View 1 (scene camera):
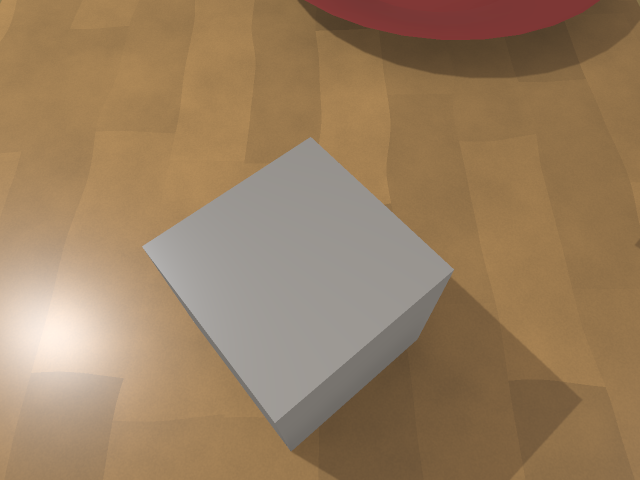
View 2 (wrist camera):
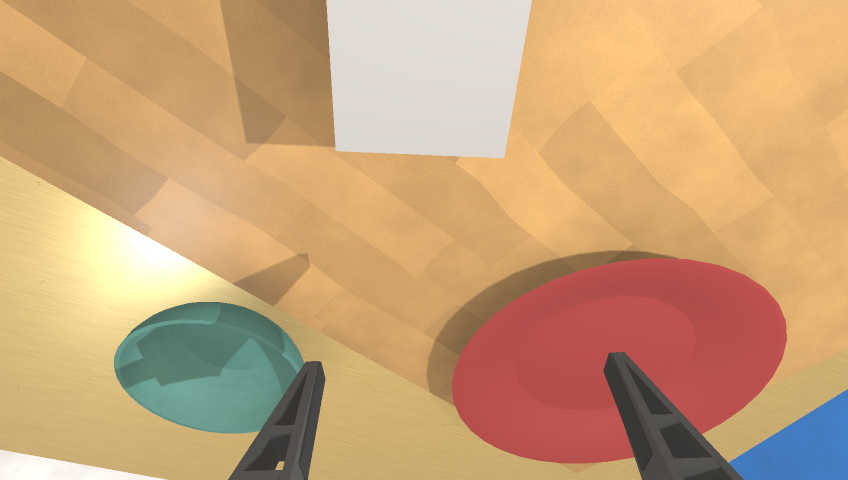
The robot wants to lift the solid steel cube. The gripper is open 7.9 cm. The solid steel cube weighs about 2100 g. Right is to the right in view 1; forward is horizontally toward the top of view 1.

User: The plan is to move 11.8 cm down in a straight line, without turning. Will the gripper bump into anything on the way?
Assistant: No
